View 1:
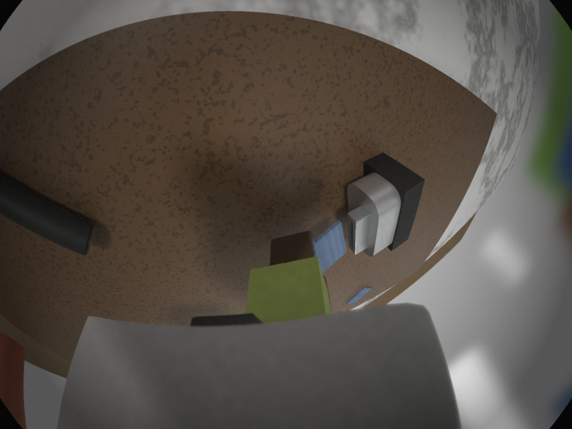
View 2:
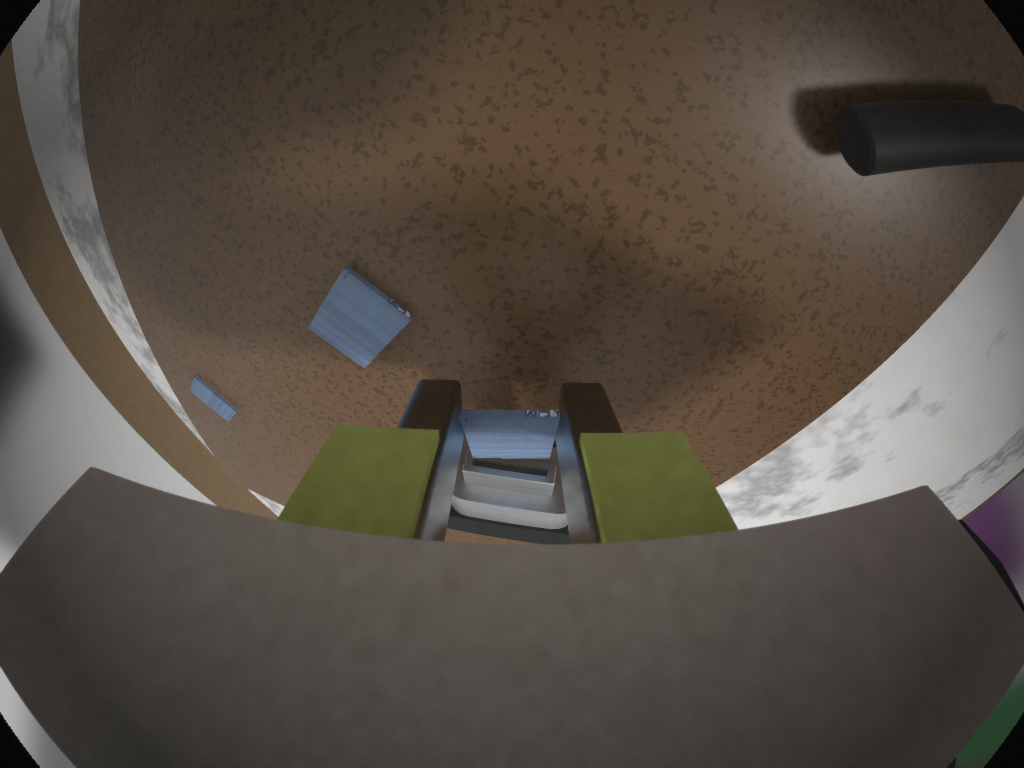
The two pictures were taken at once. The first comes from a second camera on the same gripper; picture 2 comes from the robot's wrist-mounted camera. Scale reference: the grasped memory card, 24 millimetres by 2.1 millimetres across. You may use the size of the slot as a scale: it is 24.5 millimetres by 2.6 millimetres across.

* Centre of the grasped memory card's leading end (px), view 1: [343, 237]
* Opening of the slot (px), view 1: [351, 236]
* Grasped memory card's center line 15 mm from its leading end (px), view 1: [322, 254]
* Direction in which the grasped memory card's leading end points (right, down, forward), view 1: [0.78, -0.56, 0.28]
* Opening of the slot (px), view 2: [509, 467]
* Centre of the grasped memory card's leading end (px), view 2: [511, 455]
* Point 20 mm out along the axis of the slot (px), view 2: [510, 432]
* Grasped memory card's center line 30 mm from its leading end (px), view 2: [509, 416]
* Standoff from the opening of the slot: 4.2 mm
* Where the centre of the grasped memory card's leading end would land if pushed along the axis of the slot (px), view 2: [510, 462]
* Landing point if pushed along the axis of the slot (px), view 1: [349, 233]
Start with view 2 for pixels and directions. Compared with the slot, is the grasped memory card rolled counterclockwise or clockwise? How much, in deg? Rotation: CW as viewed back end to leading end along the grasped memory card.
Counterclockwise, 8 degrees
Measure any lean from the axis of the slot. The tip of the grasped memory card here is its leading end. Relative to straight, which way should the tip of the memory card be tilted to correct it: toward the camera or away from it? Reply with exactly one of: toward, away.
toward
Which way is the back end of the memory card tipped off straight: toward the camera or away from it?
The back end is tipped toward the camera.
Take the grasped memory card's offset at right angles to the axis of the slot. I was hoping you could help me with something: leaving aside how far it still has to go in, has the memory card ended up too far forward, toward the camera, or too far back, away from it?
back
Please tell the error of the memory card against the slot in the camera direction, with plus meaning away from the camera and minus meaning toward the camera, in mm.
+2.1 mm
